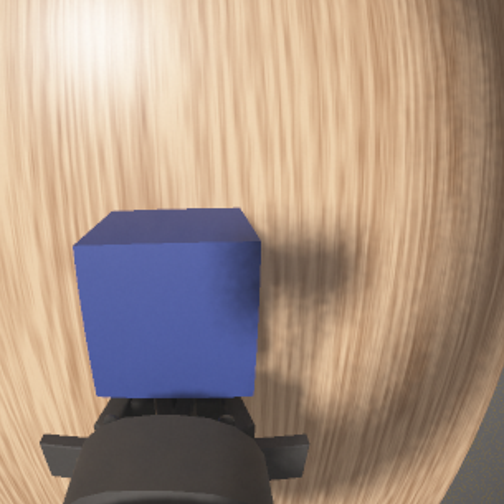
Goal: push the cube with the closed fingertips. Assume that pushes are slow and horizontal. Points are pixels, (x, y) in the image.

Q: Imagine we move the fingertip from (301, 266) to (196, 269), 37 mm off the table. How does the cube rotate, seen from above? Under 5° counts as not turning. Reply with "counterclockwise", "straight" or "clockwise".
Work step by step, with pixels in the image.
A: In the image, it goes mostly left.
The center of mass is at (174, 294). Projected to the push's height, it's at (172, 307).
The push's line passes above the center of mass.
Pushing left, above the center of mass, turns it counterclockwise.
Answer: counterclockwise
